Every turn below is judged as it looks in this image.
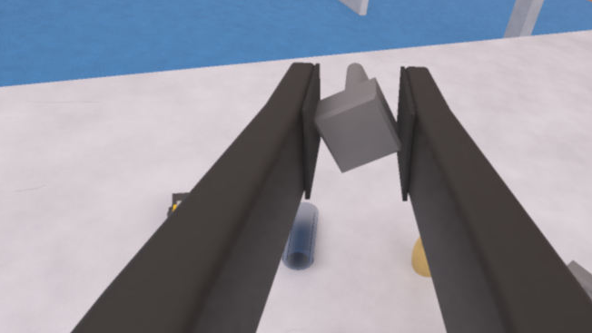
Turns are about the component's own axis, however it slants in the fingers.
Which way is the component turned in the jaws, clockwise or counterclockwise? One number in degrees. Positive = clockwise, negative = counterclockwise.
-26
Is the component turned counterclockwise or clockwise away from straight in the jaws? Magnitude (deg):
counterclockwise, 26°
